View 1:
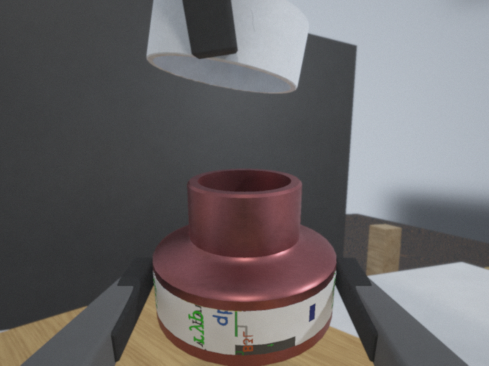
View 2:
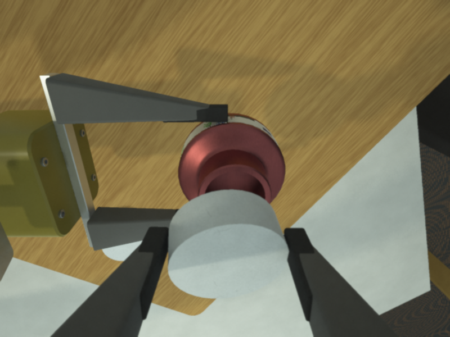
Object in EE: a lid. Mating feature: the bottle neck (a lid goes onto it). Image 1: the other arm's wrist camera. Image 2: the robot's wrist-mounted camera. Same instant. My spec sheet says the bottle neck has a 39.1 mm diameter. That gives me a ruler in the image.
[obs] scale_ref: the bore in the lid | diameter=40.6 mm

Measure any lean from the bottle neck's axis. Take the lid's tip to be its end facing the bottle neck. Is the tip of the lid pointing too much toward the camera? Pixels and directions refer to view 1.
Yes
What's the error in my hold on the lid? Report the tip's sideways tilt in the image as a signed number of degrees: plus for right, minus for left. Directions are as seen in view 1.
-10.3°
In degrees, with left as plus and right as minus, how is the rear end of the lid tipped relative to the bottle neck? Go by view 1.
-10.3°
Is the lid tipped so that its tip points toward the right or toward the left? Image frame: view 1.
Its tip points toward the left.
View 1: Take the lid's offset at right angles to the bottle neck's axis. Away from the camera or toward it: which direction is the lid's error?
Toward the camera.
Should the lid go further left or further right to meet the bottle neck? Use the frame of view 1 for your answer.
right
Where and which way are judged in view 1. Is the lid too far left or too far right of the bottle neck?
left
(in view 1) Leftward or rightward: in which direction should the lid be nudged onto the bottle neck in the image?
Rightward
